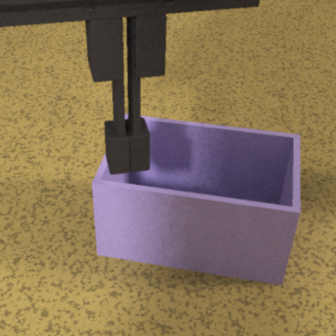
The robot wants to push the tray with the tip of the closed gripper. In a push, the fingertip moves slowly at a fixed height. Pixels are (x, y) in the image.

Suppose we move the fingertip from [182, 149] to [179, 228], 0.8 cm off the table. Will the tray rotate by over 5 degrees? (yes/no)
yes
